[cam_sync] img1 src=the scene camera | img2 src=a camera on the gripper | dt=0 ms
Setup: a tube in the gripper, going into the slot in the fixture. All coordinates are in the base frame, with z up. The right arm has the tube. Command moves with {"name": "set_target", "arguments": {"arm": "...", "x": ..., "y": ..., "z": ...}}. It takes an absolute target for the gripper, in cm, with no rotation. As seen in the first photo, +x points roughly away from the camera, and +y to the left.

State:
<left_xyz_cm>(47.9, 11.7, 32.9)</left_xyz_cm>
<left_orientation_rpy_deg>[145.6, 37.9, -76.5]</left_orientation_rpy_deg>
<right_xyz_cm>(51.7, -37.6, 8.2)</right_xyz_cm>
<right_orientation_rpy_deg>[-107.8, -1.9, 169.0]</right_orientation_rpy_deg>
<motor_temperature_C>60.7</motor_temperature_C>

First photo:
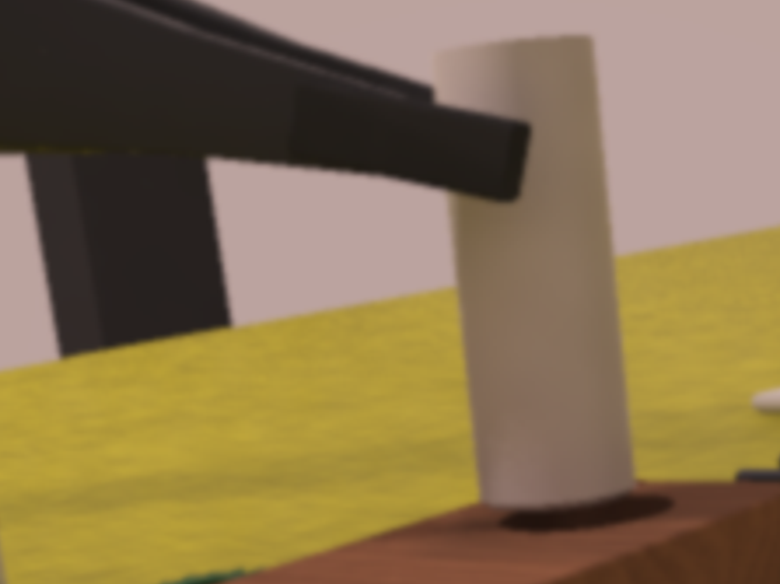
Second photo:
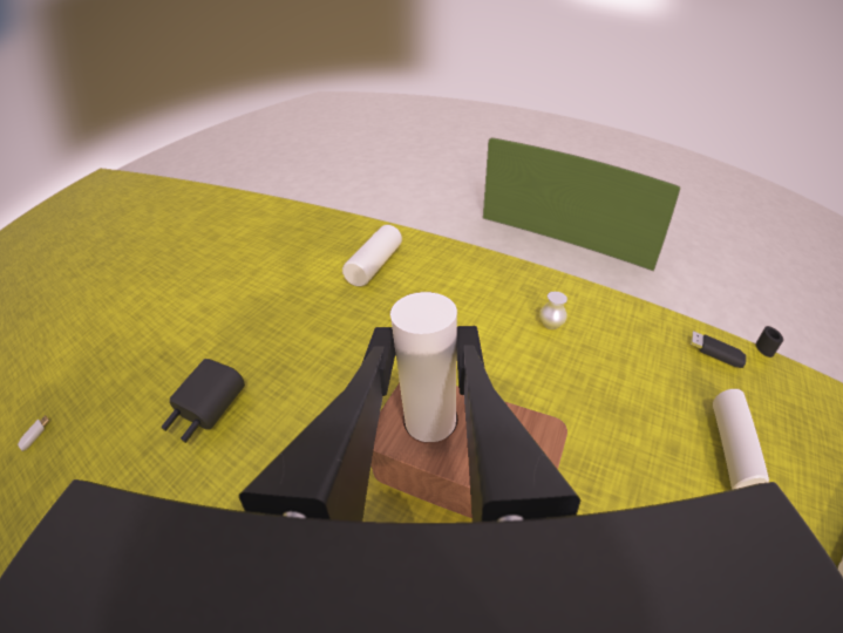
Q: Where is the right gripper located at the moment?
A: (51.7, -37.6, 8.2)

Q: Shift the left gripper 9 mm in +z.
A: {"name": "set_target", "arguments": {"arm": "left", "x": 47.9, "y": 11.7, "z": 33.8}}
